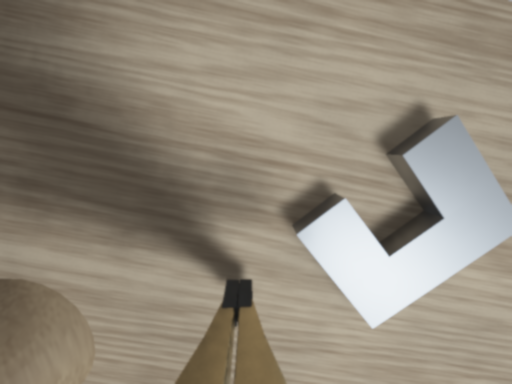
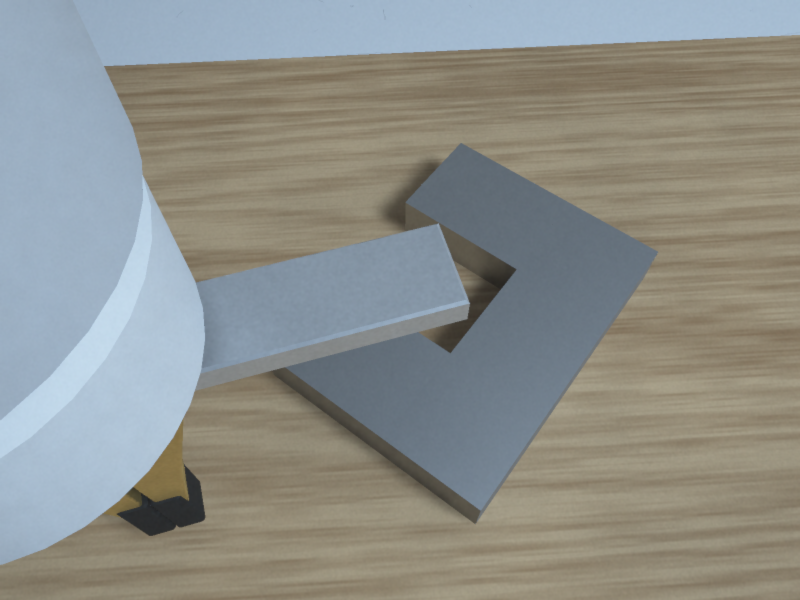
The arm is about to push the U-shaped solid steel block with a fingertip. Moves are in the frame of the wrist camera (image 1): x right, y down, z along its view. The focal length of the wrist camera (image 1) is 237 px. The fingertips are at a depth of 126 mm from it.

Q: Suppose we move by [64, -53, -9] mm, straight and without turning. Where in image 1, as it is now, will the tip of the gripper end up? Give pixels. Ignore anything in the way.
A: [367, 188]

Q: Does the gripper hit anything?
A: Yes
